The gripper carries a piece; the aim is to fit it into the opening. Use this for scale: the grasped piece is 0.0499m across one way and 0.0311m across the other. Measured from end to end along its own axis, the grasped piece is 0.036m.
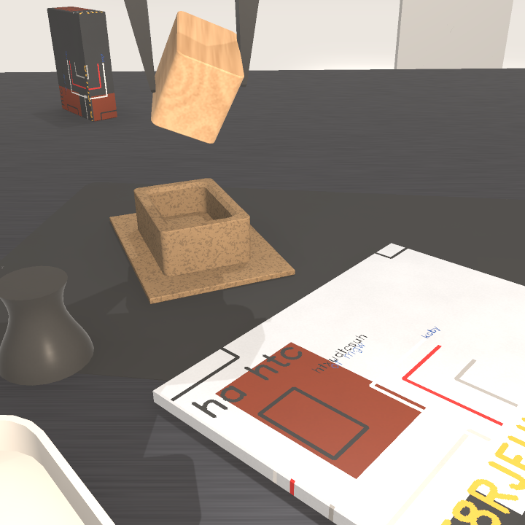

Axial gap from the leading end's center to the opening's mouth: 49.7 mm
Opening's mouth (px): (188, 202)
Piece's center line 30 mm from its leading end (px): (205, 53)

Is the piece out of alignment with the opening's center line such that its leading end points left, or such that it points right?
Left
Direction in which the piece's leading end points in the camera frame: [-0.41, 0.70, 0.58]

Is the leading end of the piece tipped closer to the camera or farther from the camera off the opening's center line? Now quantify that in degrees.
Farther, 16°

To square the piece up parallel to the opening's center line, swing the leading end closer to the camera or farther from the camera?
Closer

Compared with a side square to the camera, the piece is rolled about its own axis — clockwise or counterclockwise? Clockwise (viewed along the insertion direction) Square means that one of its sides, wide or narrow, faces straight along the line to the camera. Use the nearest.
Counterclockwise
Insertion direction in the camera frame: [0.01, 0.89, 0.46]
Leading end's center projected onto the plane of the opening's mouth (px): (189, 204)

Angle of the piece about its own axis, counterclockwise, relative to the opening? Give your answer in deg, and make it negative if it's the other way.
-14
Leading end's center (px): (183, 109)
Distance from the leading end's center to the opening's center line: 2.8 mm
